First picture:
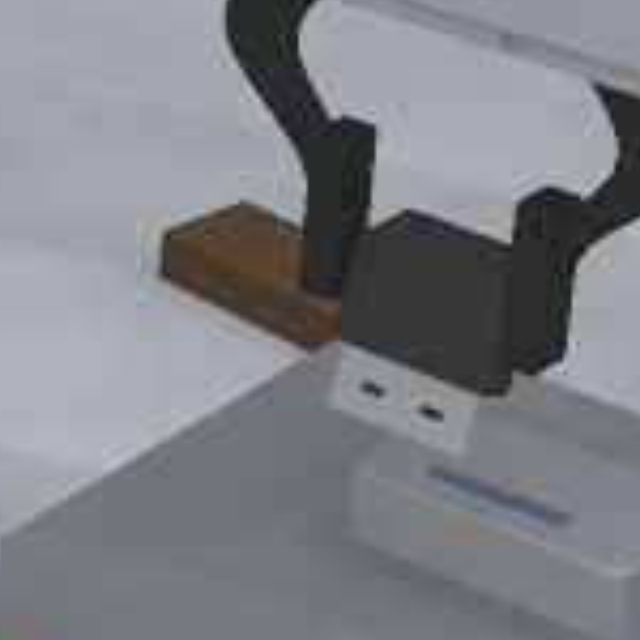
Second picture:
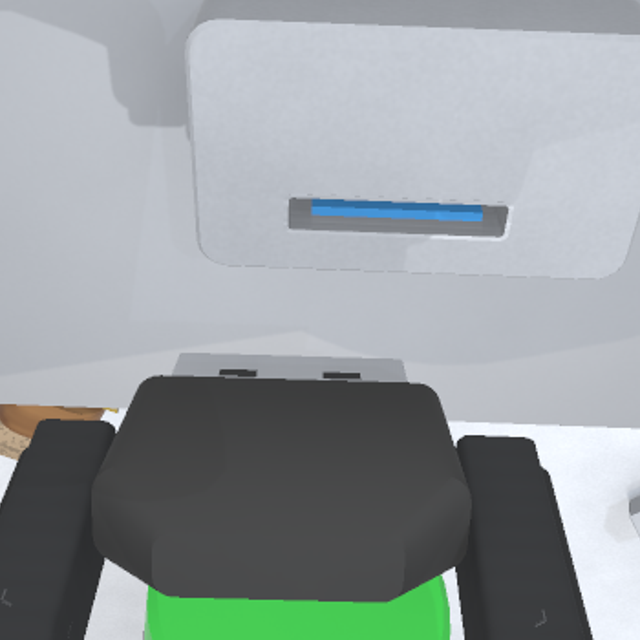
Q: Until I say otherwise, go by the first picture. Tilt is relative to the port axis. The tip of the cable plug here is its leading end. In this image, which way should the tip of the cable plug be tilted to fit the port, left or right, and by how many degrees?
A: Right, 10 degrees
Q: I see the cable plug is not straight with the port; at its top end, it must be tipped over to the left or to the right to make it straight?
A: It must be tipped to the left.
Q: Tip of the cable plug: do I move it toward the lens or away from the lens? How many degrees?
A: Away from the lens, 17°
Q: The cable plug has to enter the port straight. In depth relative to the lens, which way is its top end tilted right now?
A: Away from the lens
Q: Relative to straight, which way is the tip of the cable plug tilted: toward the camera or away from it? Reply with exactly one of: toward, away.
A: toward
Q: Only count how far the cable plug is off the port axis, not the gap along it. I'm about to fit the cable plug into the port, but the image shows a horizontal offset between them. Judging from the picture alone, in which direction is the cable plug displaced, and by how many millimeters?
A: Left, 17.4 mm.
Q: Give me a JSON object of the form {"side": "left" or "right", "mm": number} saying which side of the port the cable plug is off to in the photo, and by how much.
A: {"side": "left", "mm": 17.4}
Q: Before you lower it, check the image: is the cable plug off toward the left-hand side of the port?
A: Yes
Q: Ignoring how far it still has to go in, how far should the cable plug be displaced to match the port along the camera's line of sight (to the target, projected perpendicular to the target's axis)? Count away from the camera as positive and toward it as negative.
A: +6.2 mm
